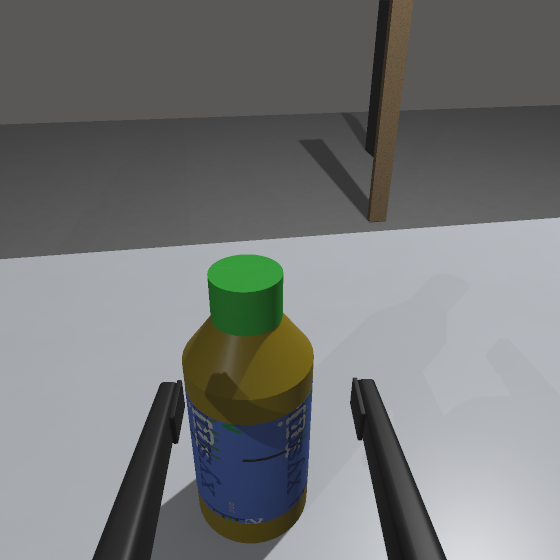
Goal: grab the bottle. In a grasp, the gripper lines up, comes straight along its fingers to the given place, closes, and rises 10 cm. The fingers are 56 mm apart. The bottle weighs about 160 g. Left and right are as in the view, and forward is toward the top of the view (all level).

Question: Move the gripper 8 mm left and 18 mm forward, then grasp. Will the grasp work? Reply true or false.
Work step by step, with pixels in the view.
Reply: Open fingertips: (169, 358) and (322, 356)
Their height above the table: 100 mm
Way in: clear.
The fingers overlap it by 6 mm from their tips.
They meet a corner or a slope.
That's too steep for friction to hold.
Answer: false

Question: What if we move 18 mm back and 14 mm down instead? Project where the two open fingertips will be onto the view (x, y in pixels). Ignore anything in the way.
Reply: (178, 465) and (354, 462)

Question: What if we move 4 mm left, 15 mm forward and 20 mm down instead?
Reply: (185, 404) and (331, 401)

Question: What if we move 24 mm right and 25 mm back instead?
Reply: (251, 455) and (443, 451)
